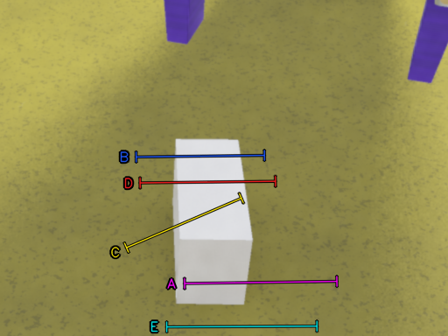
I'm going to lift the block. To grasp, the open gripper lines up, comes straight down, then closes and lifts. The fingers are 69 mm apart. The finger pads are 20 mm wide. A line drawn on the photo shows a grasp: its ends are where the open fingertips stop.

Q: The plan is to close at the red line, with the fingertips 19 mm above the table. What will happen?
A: It's held firmly, and lifts cleanly.
